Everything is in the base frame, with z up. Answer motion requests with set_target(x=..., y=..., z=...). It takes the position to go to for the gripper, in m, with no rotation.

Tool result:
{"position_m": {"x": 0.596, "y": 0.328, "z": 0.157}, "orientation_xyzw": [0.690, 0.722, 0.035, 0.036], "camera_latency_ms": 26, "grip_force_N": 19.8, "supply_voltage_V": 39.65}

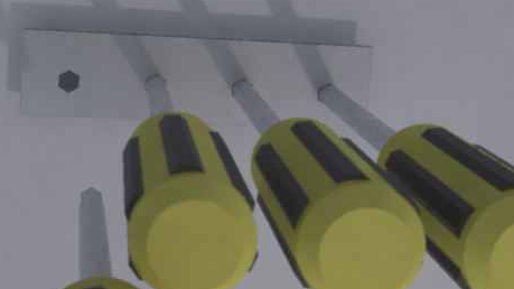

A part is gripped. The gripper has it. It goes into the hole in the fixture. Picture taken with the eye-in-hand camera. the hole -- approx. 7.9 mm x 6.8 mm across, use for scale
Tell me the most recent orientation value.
[0.690, 0.722, 0.035, 0.036]
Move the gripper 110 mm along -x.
set_target(x=0.486, y=0.328, z=0.157)
